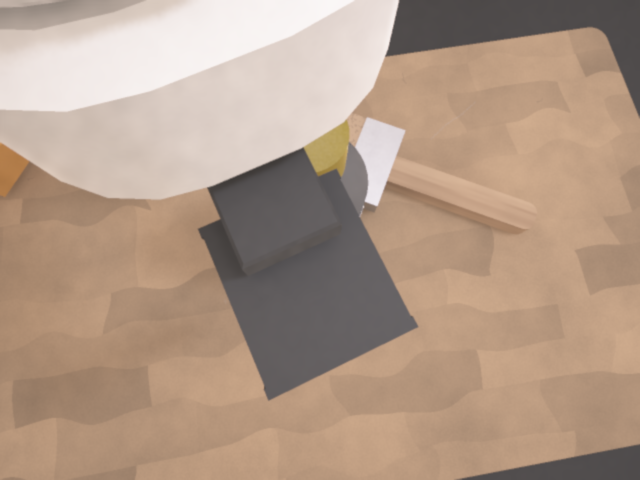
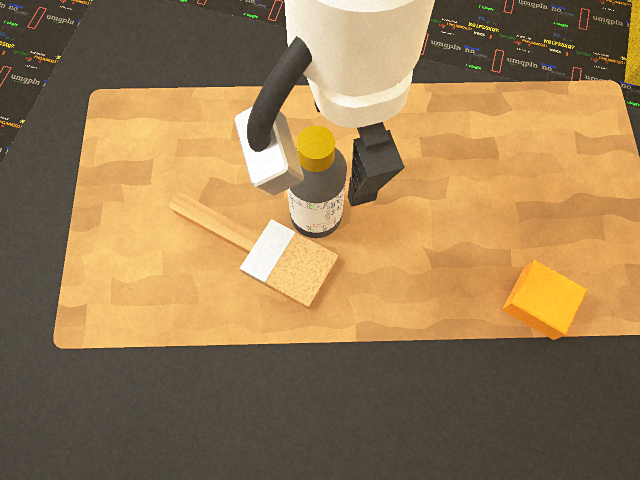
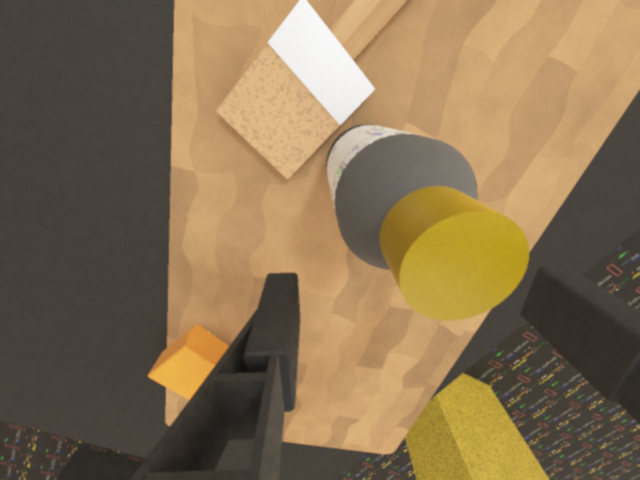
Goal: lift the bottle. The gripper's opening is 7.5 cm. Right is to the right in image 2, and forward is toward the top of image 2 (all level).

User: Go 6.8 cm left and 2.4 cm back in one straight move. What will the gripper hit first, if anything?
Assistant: Nothing
